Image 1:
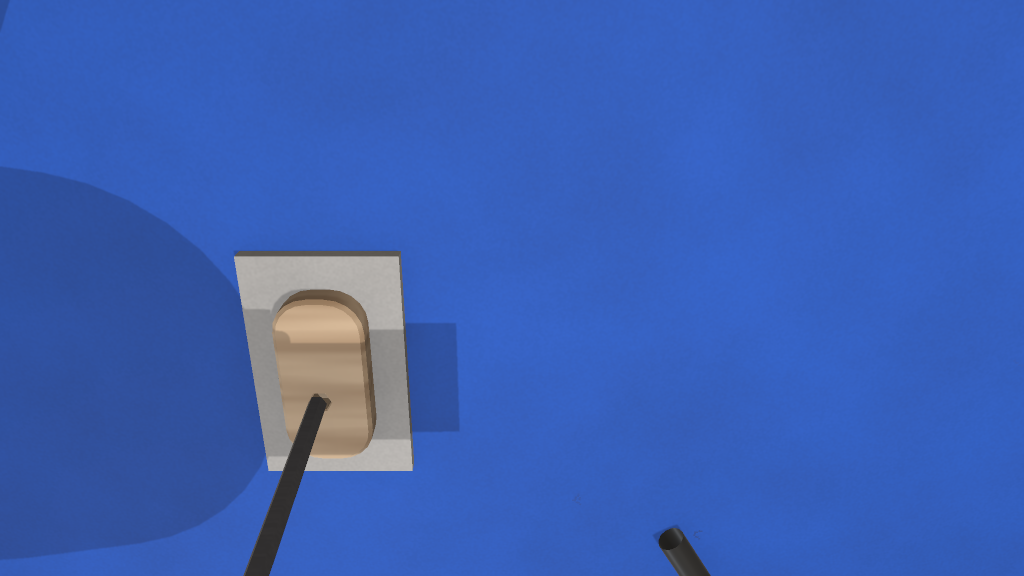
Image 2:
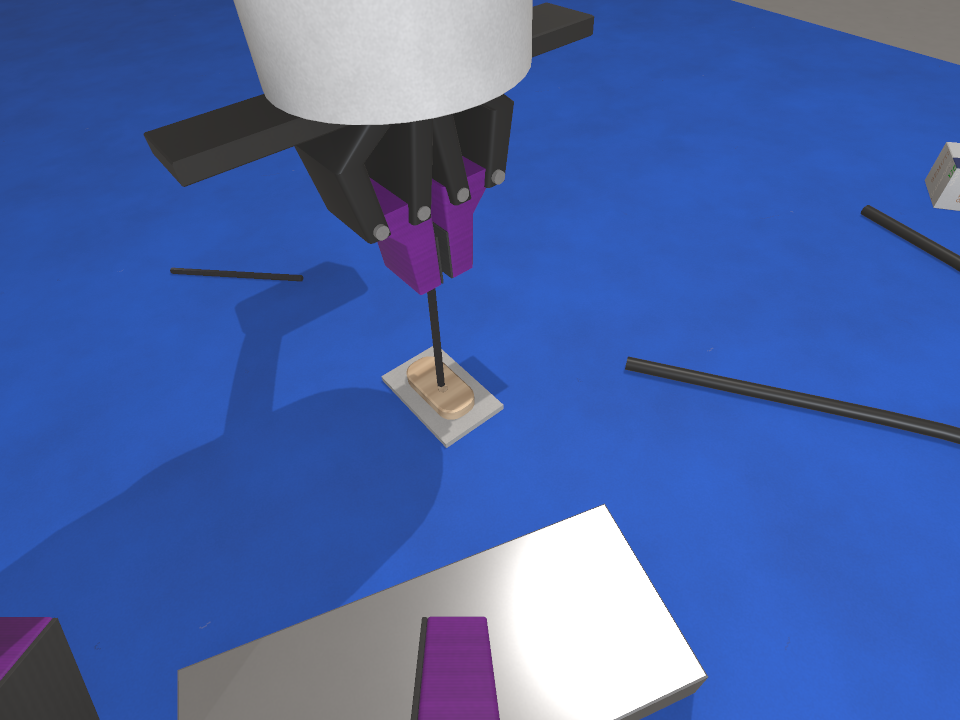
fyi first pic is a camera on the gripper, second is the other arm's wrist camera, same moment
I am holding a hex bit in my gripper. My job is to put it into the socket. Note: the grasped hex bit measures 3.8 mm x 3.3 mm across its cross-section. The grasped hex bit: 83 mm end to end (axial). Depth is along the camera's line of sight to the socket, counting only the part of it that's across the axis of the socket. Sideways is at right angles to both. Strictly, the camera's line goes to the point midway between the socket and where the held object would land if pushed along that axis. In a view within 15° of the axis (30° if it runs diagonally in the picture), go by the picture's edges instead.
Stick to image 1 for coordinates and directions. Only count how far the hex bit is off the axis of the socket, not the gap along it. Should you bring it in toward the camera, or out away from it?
Out away from it
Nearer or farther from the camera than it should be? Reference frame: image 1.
nearer
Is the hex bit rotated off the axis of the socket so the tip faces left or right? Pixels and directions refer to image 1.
left
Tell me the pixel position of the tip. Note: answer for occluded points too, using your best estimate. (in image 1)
[317, 403]
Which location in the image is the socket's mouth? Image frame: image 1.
[320, 402]
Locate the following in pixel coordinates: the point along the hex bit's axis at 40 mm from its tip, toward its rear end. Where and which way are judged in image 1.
[265, 549]
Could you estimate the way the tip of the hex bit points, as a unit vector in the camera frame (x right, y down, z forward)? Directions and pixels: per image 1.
[-0.04, -0.42, 0.91]
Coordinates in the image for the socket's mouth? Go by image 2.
[442, 388]
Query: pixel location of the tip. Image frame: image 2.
[441, 384]
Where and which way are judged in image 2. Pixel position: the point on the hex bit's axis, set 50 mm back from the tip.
[432, 298]
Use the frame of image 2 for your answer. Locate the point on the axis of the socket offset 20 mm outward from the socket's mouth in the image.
[437, 357]
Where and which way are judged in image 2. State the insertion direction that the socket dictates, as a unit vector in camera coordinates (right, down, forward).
[0.06, 0.68, 0.73]
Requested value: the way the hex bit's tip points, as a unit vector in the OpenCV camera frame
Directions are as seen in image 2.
[0.02, 0.69, 0.72]
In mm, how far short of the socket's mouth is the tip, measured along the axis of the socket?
1.9 mm
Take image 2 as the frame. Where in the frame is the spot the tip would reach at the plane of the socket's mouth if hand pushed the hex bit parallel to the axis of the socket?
[441, 387]
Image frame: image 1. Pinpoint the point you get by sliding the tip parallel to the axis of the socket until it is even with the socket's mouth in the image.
[319, 398]
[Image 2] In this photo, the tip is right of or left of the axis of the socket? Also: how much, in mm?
left, 0.5 mm
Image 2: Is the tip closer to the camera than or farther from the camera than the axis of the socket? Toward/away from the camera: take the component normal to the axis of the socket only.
farther
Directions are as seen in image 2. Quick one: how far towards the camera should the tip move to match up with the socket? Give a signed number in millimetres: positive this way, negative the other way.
+0.8
